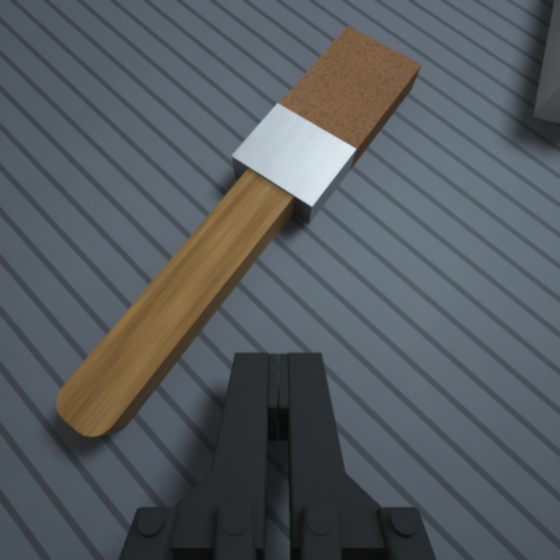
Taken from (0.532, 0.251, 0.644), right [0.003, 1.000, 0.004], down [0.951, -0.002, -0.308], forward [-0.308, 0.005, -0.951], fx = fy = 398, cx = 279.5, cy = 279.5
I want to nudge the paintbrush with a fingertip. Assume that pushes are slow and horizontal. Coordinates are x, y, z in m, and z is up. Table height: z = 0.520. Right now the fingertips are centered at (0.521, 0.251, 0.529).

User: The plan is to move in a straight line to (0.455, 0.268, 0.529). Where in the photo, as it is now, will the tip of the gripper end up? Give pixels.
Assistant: (328, 168)

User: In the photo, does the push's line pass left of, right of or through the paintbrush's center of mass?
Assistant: Right of it

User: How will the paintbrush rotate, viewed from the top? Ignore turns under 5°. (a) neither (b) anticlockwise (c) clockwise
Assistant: b

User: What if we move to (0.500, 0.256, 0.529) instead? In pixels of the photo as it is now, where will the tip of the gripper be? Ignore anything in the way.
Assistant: (293, 298)
